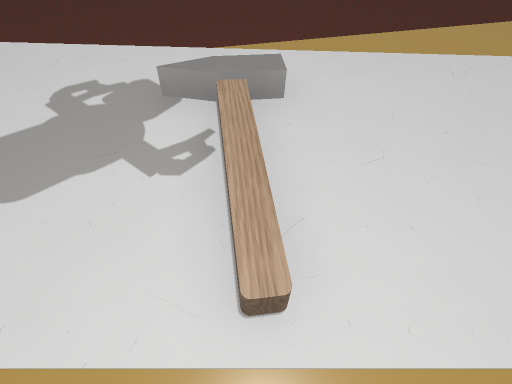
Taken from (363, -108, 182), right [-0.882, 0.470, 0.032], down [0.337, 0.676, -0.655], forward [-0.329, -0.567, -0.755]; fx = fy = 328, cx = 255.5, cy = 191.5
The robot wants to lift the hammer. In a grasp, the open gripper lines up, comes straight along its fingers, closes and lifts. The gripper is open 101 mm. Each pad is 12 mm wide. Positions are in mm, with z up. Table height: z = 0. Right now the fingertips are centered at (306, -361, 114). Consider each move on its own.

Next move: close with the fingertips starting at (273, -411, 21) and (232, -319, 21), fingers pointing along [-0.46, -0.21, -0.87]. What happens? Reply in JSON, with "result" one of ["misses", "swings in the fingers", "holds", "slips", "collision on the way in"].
{"result": "slips"}

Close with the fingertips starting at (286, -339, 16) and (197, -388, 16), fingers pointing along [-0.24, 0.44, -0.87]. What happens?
It swings in the fingers, since they grip too far from its center of mass.
